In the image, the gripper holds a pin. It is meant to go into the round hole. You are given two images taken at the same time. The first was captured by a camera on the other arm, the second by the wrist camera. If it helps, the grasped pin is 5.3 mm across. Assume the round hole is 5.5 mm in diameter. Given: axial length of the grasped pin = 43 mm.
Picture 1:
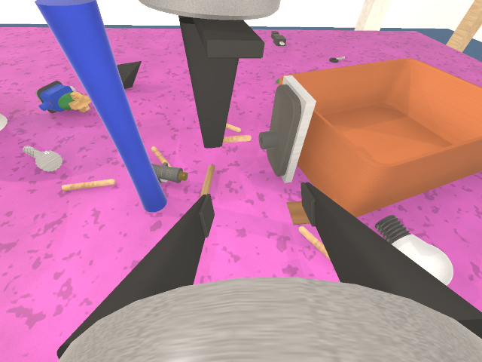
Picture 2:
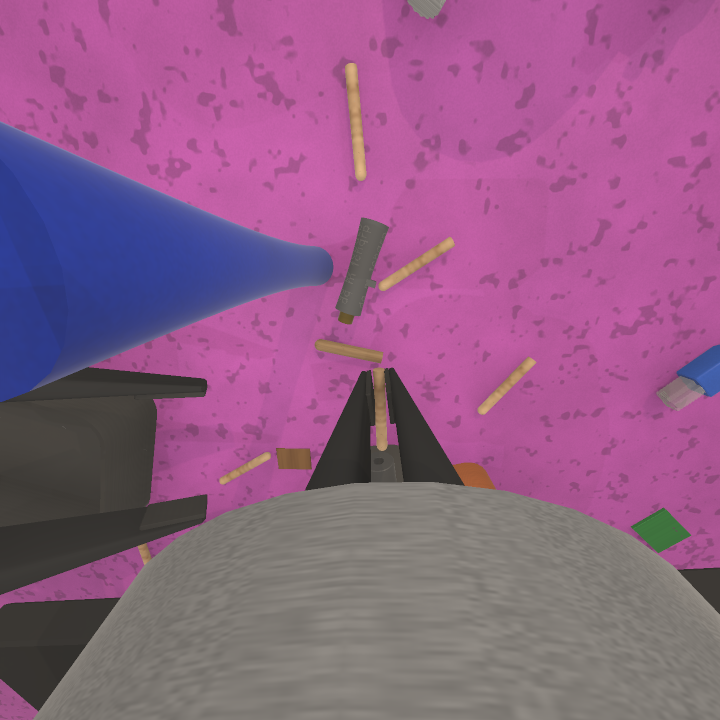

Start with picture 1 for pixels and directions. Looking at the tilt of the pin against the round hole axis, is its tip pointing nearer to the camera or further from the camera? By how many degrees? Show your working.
If it were straight, the pin would be seen about 75° from end-on
It's seen about 79° from end-on
Its back end leans 79 - 75 = 4° further from the camera, so its tip points nearer to the camera
So: 4° nearer
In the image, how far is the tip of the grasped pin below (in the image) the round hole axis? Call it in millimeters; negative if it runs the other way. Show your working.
Tip at (251, 137), round hole at (261, 141)
Gap along the axis ≈ 8.6 mm
Pushed straight in, it lands at (260, 136)
Its miss has a component of 4.4 px toward the top of the picture
Scale that way ≈ 1.13 px/mm
Offset = 4.4 / 1.13 = 3.9 mm
So: -3.9
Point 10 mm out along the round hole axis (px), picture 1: (250, 142)
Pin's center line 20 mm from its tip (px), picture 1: (229, 139)
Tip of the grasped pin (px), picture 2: (382, 449)
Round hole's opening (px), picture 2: (378, 460)
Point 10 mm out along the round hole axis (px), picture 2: (376, 444)
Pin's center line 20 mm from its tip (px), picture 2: (380, 414)
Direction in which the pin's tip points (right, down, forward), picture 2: [0.06, 0.95, 0.31]
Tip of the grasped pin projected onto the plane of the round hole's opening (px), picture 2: (384, 463)
